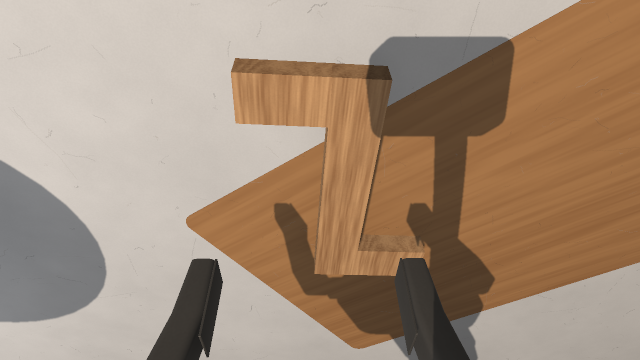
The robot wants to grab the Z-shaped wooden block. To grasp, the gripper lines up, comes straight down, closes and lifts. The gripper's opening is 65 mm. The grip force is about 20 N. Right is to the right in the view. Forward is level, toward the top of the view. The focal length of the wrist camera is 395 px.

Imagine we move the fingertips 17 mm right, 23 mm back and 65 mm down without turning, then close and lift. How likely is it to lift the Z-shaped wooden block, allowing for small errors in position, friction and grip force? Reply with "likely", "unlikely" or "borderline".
likely
